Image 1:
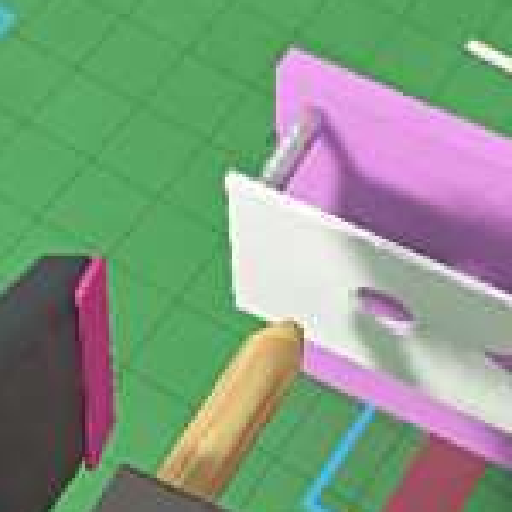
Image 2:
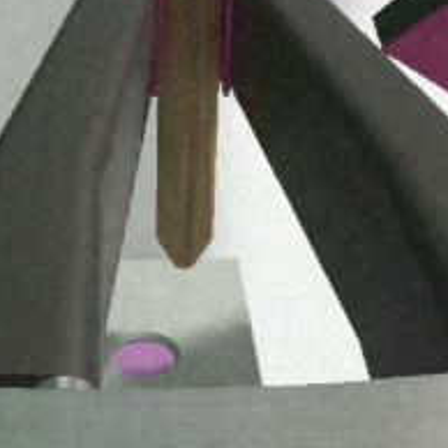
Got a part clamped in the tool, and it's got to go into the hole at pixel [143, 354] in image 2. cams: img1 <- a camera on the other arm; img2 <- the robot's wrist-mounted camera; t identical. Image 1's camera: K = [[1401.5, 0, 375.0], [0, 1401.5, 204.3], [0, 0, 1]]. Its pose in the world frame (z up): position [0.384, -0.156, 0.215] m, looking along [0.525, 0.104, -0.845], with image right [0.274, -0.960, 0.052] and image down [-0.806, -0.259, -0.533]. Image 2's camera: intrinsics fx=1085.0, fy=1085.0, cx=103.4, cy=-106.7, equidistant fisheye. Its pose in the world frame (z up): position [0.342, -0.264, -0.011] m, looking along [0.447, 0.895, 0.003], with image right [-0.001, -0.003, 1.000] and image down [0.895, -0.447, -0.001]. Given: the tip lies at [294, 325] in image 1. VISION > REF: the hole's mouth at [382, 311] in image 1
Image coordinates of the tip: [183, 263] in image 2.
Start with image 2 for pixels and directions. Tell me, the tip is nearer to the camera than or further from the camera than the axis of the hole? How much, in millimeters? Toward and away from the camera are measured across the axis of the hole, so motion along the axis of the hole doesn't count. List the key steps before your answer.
Image 2: tip at [183, 263], hole at [143, 354]
Image 1: tip at [294, 325], hole at [382, 311]
Let g be the gap along the axis, d the offset away from image 2's camera, and s the offset to the right in image 2
s ≈ 6.7 mm
In image 2 it looks 17.1 mm out along the axis: 0.76 g + 0.65 d - 0.01 s = 17.1
In image 1 it looks -11.8 mm across the axis (right is positive): -0.99 d - 0.11 s = -11.8
Solving: g = 13.0 mm, d = 11.2 mm
Final answer: 11.2 mm further
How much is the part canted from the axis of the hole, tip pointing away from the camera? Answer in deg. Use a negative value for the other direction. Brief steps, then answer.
Tip at [183, 263]
50 mm back along its center line: [189, 10]
If it were straight, that would be at [193, 15]
The difference has a component of 5.7 px further from the camera
At about 2.33 px/mm, that's 5.7 / 2.33 = 2.4 mm
Its back end leans asin(2.4 / 50) = 3° that way, so its tip points nearer to the camera
Final answer: -3
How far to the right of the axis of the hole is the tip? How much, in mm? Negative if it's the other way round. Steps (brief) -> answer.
Tip at [183, 263], hole at [143, 354]
Gap along the axis ≈ 13.1 mm
Pushed straight in, it lands at [181, 317]
Its miss has a component of 36.0 px to the right
Scale that way ≈ 5.38 px/mm
Offset = 36.0 / 5.38 = 6.7 mm
Final answer: +6.7
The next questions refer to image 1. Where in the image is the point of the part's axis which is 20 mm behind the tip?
[231, 420]
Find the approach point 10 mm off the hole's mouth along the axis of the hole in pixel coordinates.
[356, 356]
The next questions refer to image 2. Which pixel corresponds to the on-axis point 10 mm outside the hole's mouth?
[144, 312]
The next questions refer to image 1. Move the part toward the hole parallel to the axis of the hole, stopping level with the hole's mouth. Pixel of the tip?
[329, 265]
